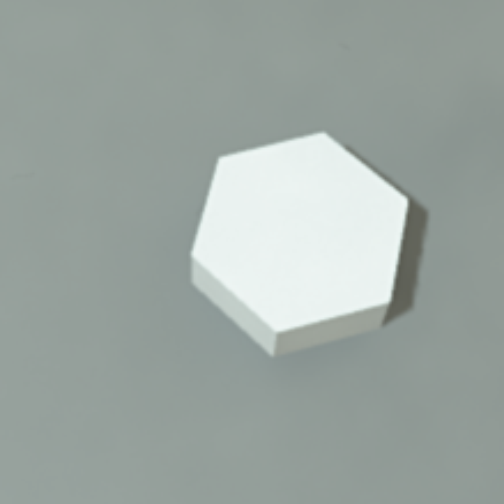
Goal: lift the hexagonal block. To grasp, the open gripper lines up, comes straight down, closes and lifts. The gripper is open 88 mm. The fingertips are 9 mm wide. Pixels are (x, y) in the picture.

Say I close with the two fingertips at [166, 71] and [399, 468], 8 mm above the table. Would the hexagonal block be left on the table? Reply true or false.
false
